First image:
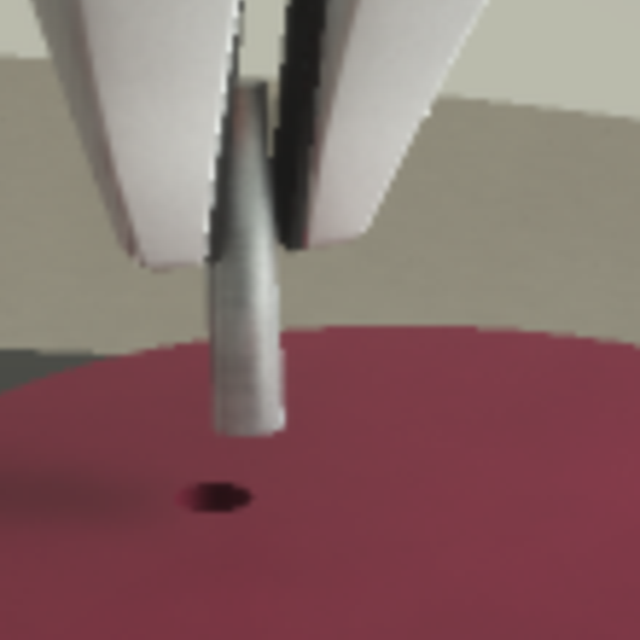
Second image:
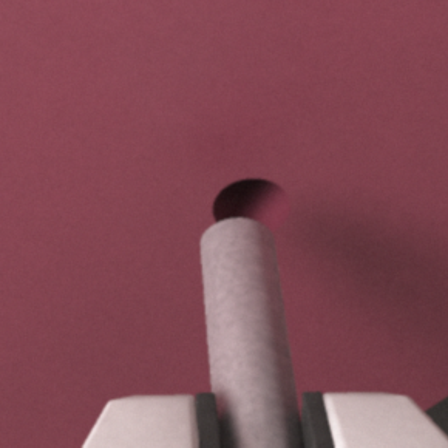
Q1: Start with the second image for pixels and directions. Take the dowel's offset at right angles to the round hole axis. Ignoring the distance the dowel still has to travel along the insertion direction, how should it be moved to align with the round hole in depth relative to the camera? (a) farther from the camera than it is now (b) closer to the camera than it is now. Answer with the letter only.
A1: a
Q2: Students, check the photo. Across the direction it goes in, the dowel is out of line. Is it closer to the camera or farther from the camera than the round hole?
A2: Closer
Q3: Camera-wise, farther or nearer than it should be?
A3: Nearer
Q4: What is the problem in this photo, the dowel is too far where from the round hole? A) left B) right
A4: A
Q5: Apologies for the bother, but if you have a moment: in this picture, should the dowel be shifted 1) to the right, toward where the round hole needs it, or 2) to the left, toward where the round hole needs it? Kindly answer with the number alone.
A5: 1
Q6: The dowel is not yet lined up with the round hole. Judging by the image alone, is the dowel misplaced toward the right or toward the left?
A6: Toward the left
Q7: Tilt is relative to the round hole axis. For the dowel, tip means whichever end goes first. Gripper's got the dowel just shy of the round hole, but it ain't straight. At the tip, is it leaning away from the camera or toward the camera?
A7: Toward
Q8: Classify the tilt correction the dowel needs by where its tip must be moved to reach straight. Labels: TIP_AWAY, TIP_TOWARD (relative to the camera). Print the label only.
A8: TIP_AWAY
